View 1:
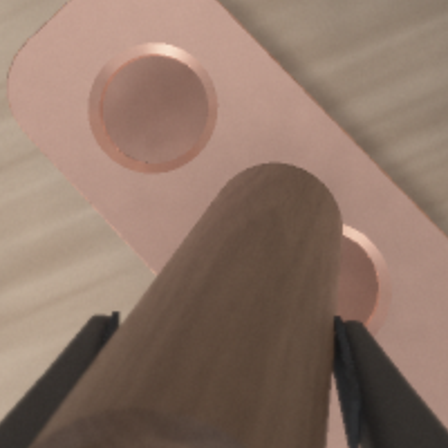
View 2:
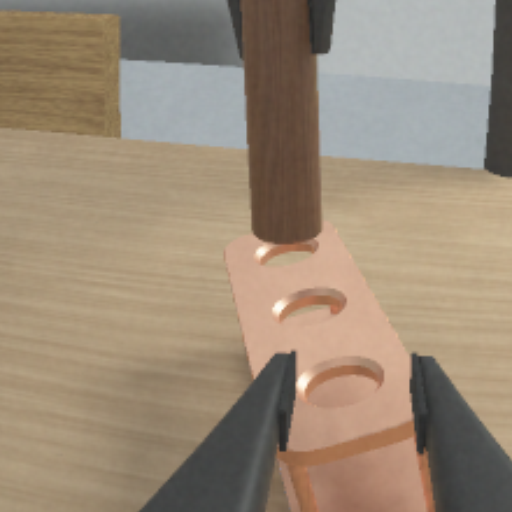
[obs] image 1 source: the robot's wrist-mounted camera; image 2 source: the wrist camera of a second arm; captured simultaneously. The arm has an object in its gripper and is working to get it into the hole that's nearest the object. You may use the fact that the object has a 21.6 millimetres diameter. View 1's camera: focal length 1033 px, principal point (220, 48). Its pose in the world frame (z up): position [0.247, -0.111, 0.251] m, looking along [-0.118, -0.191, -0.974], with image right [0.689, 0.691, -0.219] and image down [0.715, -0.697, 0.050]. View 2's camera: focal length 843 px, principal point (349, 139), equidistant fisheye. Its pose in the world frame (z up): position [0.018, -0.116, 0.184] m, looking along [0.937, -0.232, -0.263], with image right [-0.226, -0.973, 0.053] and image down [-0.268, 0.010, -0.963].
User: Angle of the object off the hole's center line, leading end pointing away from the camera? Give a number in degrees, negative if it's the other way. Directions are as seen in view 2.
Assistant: -4
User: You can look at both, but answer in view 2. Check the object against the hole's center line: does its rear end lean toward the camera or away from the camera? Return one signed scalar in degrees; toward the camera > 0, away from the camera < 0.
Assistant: -4
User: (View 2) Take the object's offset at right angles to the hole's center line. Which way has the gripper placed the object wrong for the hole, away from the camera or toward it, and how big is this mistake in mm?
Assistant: Toward the camera, 16.5 mm.
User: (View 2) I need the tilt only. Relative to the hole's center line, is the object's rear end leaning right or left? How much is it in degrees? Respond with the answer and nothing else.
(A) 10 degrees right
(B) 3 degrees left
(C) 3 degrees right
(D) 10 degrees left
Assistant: A
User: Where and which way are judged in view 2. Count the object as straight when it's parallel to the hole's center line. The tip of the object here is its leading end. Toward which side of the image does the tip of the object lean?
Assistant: Left
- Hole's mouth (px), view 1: (323, 289)
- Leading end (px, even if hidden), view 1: (276, 227)
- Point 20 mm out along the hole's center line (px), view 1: (329, 302)
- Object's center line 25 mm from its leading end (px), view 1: (261, 267)
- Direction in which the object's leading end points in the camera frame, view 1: [0.14, -0.05, 0.99]
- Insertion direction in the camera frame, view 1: [0.05, 0.12, 0.99]
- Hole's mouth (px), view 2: (309, 306)
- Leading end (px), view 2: (287, 233)
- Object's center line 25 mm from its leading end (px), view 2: (283, 154)
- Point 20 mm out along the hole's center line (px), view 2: (297, 254)
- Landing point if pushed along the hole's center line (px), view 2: (310, 331)
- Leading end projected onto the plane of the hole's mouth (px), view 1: (275, 217)
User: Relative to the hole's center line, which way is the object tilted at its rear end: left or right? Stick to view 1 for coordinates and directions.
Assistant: Left
